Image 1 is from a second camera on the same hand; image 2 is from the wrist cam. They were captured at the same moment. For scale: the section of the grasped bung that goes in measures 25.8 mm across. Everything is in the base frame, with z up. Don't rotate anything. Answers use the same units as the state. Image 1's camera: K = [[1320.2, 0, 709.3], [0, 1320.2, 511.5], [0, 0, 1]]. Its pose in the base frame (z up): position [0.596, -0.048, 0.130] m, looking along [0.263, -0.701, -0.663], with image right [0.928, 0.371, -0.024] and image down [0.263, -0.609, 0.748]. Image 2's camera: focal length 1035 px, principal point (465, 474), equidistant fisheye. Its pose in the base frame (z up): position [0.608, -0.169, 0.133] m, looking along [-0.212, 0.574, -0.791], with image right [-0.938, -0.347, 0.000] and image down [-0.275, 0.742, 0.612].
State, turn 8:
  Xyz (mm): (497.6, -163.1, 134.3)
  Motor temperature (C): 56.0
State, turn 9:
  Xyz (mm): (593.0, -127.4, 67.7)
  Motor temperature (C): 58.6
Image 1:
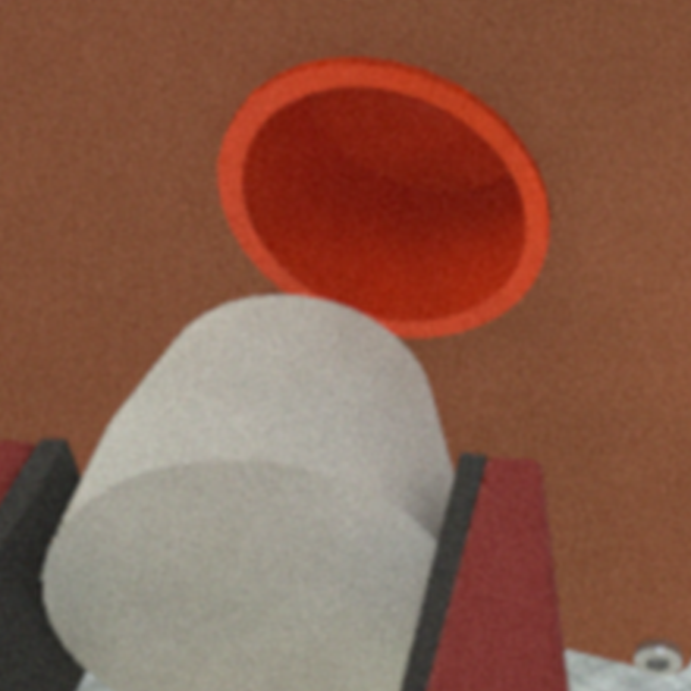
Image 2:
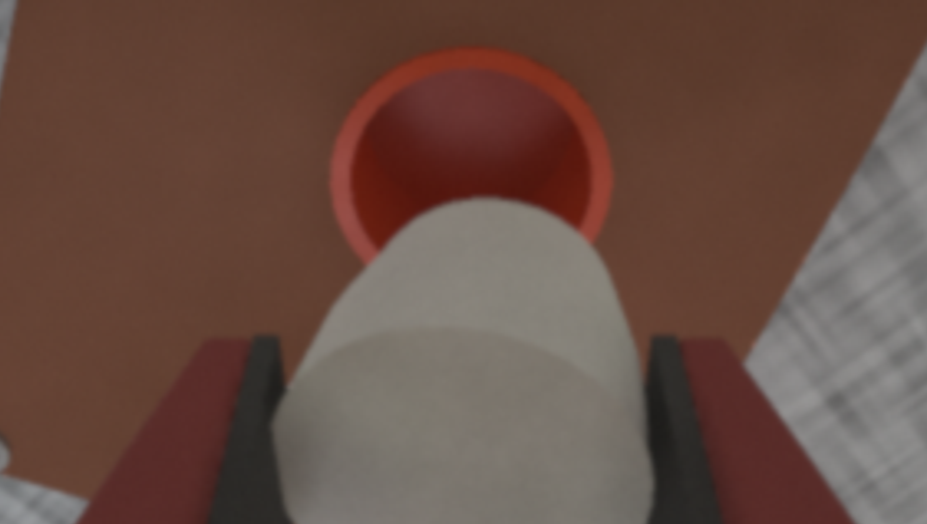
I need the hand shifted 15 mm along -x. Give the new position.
(578.0, -127.4, 67.7)

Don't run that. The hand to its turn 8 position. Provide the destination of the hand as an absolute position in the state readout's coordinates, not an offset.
(497.6, -163.1, 134.3)
